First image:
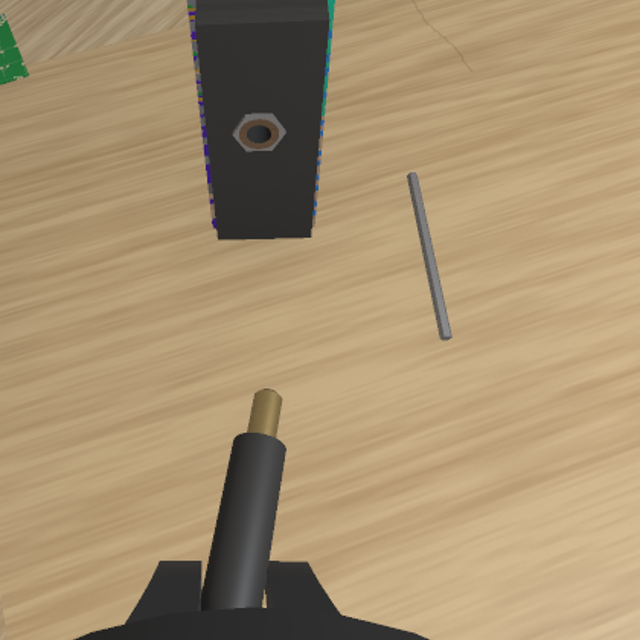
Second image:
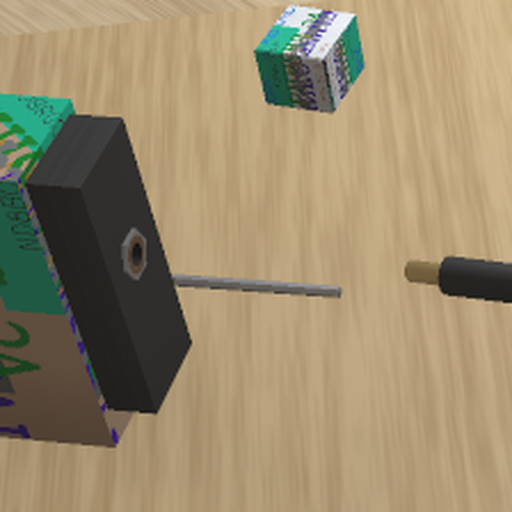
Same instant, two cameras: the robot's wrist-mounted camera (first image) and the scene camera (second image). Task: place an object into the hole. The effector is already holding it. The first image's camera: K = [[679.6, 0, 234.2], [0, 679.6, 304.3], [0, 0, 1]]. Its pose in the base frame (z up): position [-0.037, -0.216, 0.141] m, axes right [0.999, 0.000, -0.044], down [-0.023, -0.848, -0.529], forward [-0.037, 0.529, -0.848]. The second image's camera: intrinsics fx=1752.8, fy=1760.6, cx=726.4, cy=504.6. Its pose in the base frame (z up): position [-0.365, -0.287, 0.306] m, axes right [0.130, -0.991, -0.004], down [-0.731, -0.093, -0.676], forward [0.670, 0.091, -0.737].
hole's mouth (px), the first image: (259, 134)
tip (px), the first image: (268, 394)
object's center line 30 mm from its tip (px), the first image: (240, 549)
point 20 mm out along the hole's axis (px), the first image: (260, 195)
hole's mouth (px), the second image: (136, 254)
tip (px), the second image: (408, 270)
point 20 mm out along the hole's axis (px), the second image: (212, 261)
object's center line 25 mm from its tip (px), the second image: (498, 281)
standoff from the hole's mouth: 71.4 mm
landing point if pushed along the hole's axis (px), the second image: (135, 248)
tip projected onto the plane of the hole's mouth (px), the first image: (261, 129)
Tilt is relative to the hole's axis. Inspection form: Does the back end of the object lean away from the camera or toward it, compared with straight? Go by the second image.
The back end leans 12° toward the camera.
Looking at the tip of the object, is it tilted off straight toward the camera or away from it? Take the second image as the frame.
Away
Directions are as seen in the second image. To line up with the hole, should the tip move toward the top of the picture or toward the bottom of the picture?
down
